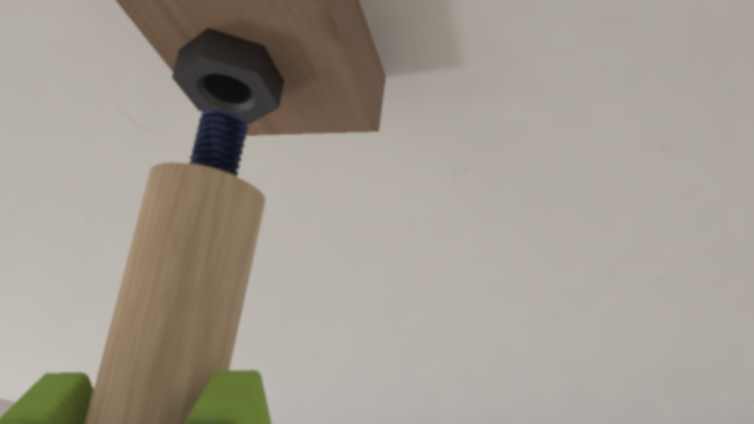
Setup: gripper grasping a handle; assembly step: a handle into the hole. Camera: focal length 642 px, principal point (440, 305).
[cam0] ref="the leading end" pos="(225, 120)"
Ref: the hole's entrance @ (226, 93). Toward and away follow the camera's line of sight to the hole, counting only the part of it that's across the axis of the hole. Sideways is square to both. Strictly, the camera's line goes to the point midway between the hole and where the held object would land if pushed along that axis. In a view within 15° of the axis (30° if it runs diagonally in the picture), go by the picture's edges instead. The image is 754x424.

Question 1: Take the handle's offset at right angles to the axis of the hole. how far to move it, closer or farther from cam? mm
farther, 8.4 mm
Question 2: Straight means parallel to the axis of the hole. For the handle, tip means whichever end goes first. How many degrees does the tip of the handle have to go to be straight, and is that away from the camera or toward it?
8°, away from the camera
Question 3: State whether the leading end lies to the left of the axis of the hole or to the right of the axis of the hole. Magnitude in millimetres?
0.9 mm right
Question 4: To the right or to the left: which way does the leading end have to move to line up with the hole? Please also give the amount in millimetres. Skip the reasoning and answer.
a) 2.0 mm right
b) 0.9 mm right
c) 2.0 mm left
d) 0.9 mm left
d
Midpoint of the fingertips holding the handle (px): (161, 404)
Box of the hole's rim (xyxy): [202, 77, 250, 108]
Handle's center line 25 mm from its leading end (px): (198, 233)
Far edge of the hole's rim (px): (223, 106)
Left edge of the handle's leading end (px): (201, 113)
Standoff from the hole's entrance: 12.3 mm
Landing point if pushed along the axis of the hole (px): (235, 72)
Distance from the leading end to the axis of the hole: 8.4 mm
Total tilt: 8 degrees
